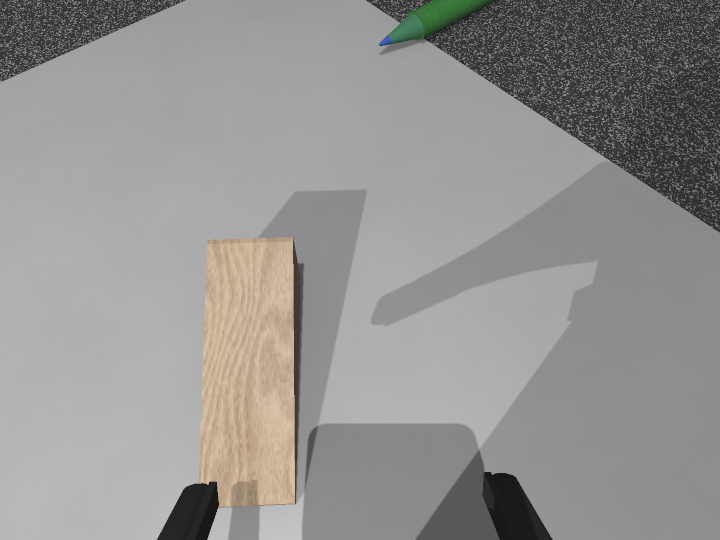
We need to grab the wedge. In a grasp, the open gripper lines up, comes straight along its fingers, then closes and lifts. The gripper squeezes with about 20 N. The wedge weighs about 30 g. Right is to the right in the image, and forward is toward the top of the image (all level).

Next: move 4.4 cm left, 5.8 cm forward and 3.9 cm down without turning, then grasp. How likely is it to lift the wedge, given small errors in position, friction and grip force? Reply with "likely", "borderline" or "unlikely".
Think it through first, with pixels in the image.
Open fingertips: (149, 339) and (327, 334)
Their height above the table: 1.2 cm
Way in: clear.
The fingers overlap it by 1.2 cm from their tips.
Width at the pads: 3.2 cm
Once gripped, the pads press on it head-on.
Weight: about 30 g
Center of mass: (253, 338)
The pads can hold that.
Answer: likely
